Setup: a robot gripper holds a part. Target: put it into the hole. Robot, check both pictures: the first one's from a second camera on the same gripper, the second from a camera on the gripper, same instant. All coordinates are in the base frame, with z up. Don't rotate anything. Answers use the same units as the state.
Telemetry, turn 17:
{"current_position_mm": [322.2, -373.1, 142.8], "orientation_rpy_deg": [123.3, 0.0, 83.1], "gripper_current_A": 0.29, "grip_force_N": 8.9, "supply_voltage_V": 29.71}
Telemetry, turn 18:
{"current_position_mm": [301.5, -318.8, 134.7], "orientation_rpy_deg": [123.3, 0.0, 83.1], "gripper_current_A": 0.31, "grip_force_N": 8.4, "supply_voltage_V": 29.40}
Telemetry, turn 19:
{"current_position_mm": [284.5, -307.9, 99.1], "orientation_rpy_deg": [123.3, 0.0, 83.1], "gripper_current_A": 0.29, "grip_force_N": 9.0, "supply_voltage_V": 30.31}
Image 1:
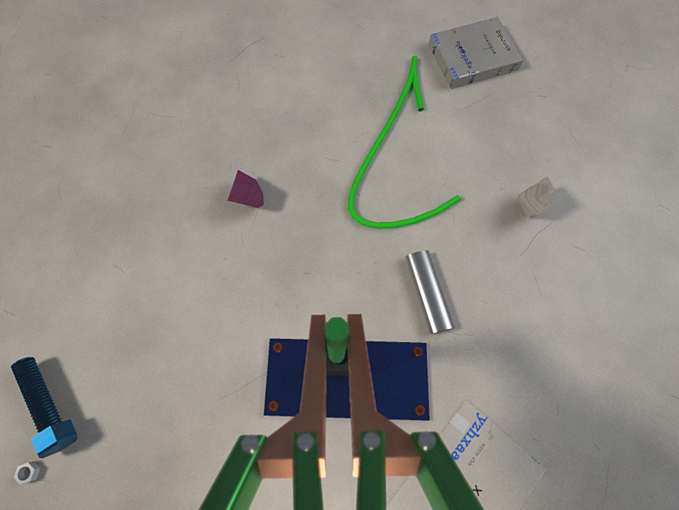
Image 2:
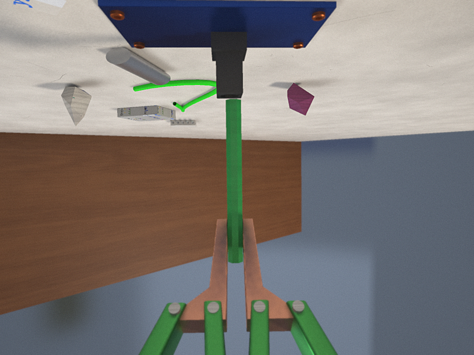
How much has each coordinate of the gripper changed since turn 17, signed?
[-37.7, 65.2, -43.7]
